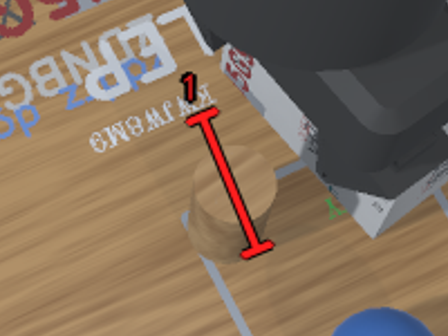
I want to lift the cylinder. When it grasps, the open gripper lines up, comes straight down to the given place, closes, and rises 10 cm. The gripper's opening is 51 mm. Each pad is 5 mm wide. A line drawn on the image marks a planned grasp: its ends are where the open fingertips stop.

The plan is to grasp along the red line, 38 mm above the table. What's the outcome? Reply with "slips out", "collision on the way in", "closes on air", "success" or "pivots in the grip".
success
